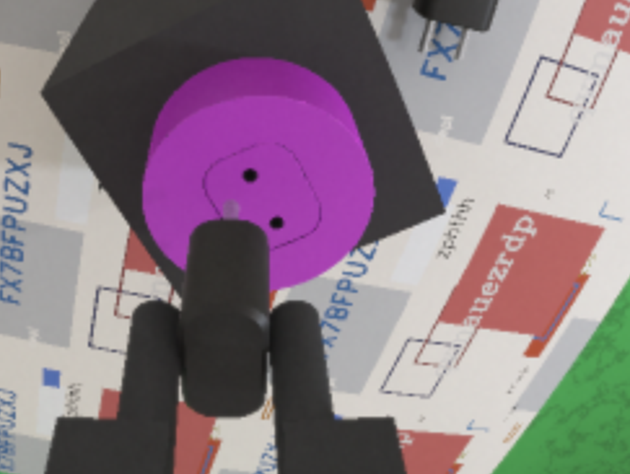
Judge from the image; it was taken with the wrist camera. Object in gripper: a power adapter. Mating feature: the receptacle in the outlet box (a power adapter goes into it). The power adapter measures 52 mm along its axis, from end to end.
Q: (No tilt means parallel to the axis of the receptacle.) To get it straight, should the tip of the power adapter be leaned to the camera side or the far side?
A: Lean it 2° to the far side.

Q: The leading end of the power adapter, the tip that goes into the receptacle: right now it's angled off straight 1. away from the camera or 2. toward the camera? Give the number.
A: 2

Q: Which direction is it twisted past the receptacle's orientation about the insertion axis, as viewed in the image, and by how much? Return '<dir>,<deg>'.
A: clockwise,27

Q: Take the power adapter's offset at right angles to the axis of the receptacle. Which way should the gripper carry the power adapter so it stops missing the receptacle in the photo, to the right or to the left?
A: It should carry it to the right.

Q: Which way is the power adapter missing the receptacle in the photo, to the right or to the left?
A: It's missing it to the left.

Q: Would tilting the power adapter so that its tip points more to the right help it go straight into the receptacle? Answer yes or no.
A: no
